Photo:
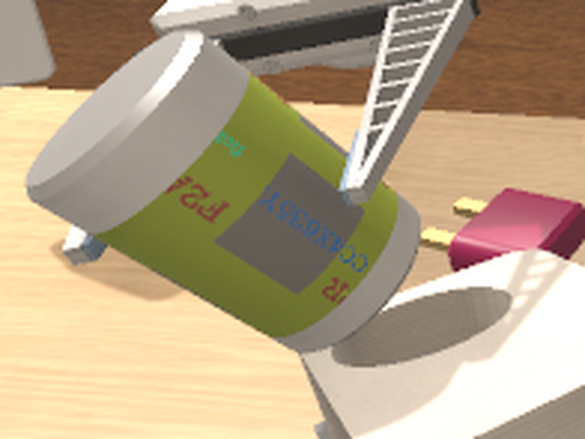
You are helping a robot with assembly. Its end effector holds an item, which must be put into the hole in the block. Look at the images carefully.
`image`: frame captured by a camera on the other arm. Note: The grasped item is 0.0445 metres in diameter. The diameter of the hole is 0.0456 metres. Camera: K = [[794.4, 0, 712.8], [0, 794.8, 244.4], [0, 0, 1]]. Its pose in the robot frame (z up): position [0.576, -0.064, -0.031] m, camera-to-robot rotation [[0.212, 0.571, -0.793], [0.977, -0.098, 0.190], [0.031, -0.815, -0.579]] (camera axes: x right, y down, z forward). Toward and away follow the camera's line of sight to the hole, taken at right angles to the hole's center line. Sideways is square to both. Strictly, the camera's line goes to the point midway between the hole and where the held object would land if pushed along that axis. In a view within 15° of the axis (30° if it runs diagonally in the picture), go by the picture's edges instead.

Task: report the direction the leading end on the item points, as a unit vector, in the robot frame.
[-0.11, 0.54, -0.83]
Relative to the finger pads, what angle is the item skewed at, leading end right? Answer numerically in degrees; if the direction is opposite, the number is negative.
25
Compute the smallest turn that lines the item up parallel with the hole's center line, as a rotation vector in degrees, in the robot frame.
[-23, -22, -11]
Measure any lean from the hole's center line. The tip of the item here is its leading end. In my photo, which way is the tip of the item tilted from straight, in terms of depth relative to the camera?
Away from the camera
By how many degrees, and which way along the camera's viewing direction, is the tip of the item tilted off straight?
16° away from the camera
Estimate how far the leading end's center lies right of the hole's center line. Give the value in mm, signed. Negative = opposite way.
-11.4
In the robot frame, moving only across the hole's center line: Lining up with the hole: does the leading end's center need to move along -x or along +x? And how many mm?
-x, 0.2 mm
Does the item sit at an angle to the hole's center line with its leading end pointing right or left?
Right
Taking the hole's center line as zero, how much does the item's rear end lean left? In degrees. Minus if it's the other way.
30
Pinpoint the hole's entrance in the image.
(424, 323)
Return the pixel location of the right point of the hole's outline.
(510, 294)
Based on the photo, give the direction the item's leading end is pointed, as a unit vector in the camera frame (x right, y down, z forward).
[0.48, 0.57, 0.67]
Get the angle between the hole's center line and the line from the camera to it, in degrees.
71°
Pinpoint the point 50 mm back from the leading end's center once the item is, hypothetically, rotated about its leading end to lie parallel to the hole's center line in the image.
(286, 77)
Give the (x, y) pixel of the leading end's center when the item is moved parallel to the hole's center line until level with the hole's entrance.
(377, 334)
